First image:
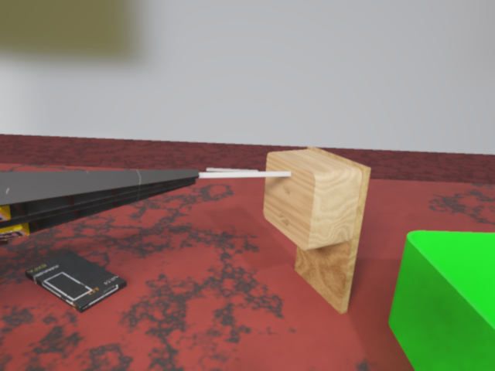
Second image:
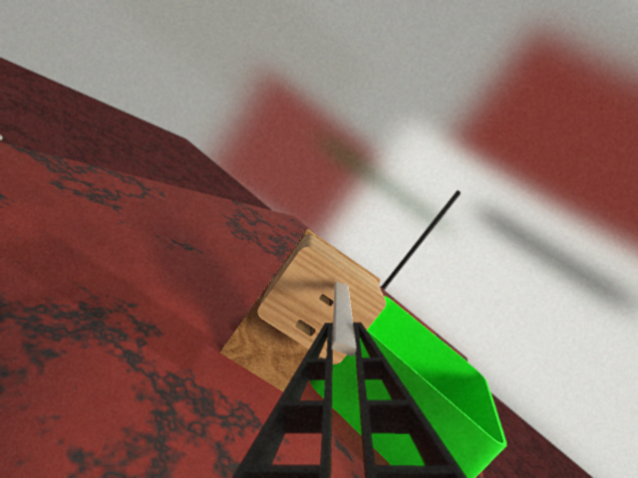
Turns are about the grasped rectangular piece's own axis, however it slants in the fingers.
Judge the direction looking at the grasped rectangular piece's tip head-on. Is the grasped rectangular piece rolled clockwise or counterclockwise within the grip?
counterclockwise
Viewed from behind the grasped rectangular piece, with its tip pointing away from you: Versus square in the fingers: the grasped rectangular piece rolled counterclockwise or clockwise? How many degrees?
21 deg clockwise
